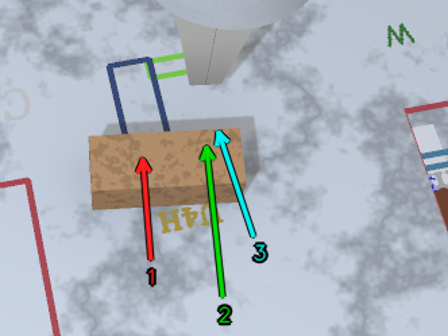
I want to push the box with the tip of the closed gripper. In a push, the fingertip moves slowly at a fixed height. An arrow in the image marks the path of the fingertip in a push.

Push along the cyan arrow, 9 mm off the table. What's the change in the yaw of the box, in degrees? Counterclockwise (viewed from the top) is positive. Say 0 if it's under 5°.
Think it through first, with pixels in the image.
The push goes from (253, 235) to (218, 132).
In the image, it goes mostly up.
The center of mass is at (165, 169).
The push's line passes right of the center of mass.
Pushing up, right of the center of mass, turns it counterclockwise.
Answer: 43
